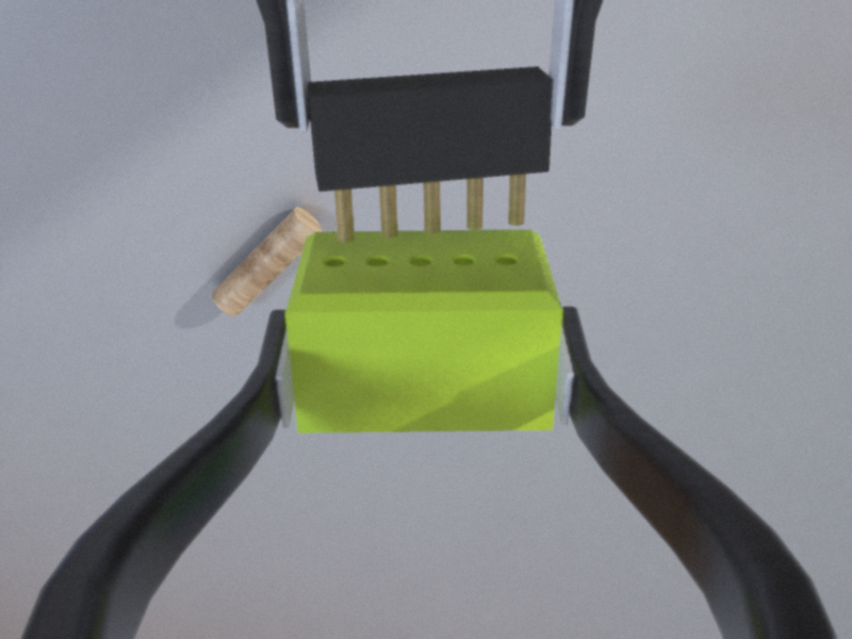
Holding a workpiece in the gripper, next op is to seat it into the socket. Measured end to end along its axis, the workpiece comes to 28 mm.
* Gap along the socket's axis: 4.8 mm
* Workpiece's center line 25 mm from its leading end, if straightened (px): [431, 95]

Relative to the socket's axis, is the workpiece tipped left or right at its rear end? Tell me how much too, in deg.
Left, 1°
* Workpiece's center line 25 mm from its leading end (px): [430, 96]

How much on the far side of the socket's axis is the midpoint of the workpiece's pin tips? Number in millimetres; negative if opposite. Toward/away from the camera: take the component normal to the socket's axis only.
2.6

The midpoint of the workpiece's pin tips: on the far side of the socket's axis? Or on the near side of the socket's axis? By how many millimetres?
Far side, 2.6 mm
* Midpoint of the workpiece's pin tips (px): [432, 230]
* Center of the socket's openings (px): [420, 260]

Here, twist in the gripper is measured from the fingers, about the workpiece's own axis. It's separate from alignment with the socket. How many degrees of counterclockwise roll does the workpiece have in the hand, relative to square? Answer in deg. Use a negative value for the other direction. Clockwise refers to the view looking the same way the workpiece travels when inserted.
10
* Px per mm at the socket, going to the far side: 2.3

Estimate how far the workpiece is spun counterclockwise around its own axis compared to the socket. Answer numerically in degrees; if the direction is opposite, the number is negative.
10

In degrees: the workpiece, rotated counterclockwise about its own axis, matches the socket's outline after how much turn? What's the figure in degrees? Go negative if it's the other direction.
-10

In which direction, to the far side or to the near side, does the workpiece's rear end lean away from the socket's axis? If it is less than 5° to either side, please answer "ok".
ok
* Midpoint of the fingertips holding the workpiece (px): [430, 117]
